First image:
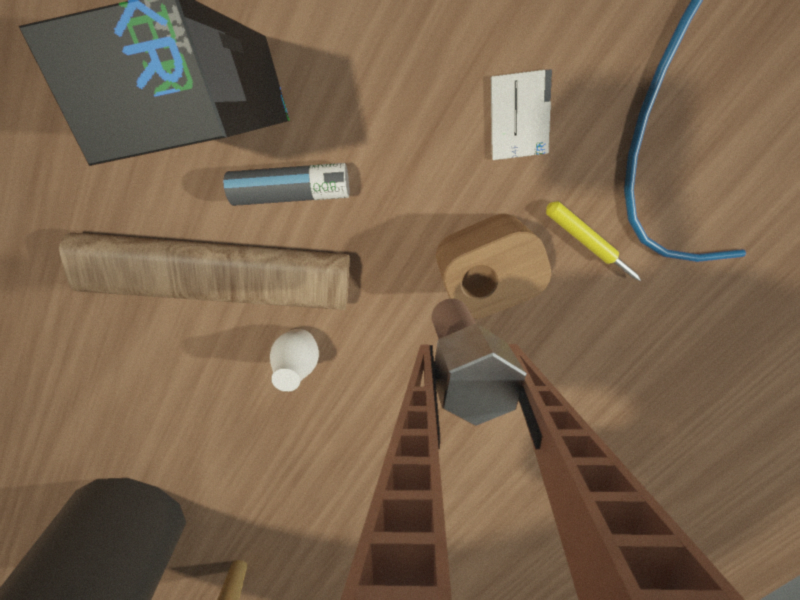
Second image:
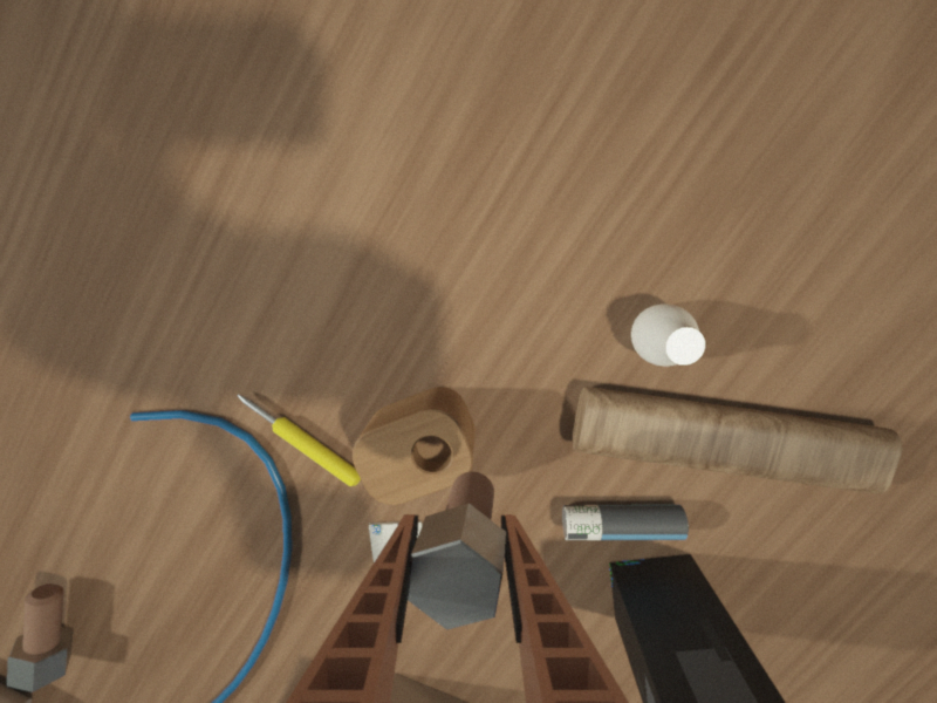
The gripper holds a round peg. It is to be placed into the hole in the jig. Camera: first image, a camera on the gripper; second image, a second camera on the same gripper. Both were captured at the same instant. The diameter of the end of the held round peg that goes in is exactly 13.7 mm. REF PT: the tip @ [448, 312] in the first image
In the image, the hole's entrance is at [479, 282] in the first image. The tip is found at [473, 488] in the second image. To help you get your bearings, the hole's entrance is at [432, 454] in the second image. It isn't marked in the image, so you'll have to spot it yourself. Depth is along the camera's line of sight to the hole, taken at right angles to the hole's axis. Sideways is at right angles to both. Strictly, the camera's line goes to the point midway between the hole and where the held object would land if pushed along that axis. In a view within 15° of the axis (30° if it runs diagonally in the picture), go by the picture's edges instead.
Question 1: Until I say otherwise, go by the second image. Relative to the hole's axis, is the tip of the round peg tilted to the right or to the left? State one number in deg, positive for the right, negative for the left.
+4
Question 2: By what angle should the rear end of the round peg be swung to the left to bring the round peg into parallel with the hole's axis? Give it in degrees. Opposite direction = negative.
-4
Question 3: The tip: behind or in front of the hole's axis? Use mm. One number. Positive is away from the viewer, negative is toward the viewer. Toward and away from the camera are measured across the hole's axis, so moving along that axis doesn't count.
-3.1
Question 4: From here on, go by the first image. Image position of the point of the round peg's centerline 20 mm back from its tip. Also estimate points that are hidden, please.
[461, 341]
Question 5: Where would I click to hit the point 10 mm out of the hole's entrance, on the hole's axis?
[484, 292]
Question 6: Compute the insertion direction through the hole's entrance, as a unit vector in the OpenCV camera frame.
[-0.03, -0.44, 0.90]
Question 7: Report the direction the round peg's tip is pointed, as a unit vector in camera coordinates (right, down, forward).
[-0.10, -0.44, 0.89]
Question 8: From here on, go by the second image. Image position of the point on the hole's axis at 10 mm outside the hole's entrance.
[428, 467]
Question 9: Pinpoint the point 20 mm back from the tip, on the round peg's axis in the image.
[466, 523]
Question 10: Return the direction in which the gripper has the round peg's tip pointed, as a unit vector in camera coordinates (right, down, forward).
[0.11, -0.22, 0.97]
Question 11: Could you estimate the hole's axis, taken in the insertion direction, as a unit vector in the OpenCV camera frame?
[0.05, -0.22, 0.97]
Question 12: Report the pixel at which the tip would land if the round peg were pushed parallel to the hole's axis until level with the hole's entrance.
[476, 455]
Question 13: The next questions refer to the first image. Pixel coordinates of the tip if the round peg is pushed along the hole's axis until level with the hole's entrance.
[440, 285]
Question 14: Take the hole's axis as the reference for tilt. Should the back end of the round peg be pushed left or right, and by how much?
Left, 4°
